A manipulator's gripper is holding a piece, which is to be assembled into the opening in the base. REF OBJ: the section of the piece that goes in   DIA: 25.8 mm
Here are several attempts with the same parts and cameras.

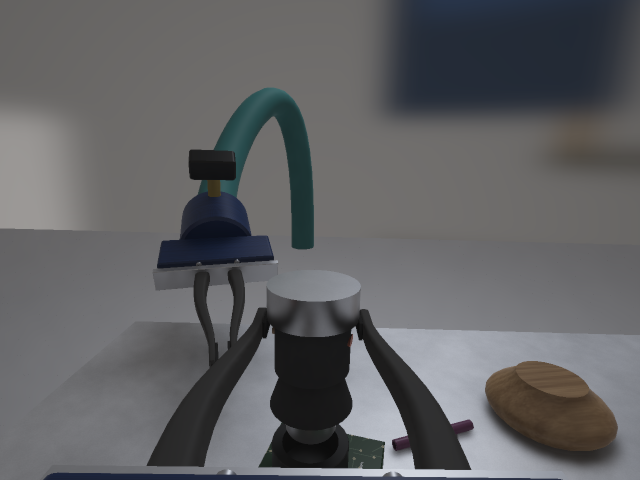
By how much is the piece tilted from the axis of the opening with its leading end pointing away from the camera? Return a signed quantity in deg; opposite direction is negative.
0
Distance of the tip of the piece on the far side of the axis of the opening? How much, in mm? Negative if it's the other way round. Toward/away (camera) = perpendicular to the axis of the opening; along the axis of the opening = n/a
0
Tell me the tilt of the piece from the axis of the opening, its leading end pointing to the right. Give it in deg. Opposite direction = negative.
0
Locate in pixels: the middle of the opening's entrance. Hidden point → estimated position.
(310, 440)
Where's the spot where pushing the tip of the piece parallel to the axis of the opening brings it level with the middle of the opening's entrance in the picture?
(310, 440)

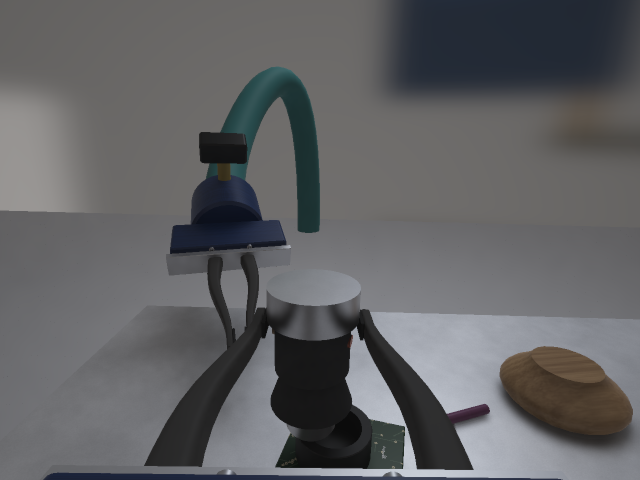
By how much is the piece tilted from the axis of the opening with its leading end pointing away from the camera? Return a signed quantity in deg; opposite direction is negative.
0
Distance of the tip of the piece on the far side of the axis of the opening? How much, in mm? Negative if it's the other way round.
0
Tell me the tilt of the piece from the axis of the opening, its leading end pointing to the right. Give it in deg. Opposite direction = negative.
0
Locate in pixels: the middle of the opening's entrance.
(333, 425)
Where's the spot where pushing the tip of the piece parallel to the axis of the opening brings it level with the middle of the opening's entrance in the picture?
(310, 425)

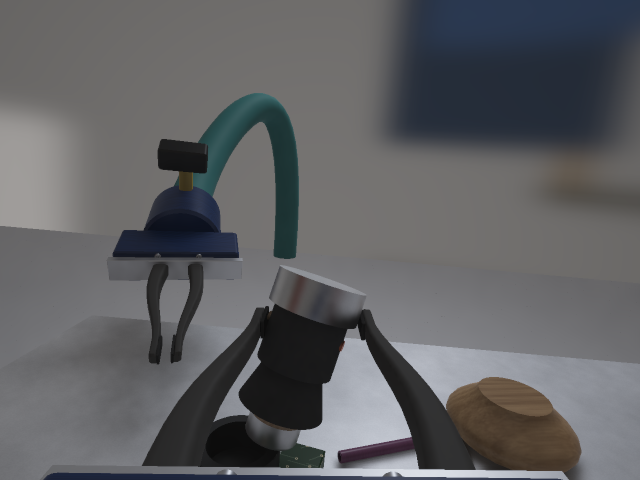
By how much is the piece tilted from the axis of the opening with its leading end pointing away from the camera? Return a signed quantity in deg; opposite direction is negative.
-9
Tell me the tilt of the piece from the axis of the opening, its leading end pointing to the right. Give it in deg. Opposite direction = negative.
-15
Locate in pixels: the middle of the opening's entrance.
(238, 442)
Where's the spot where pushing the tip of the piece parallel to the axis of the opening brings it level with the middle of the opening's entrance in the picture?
(270, 441)
